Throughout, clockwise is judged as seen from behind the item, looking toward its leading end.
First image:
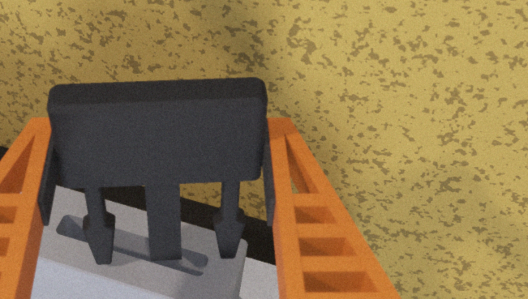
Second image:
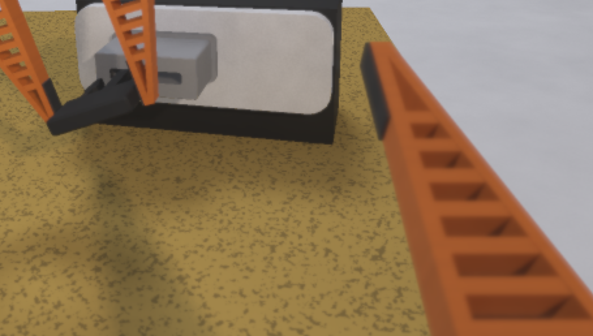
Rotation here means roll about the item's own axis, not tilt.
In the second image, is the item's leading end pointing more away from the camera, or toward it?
away
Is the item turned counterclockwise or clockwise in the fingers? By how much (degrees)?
3° counterclockwise
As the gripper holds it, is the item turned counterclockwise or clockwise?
counterclockwise
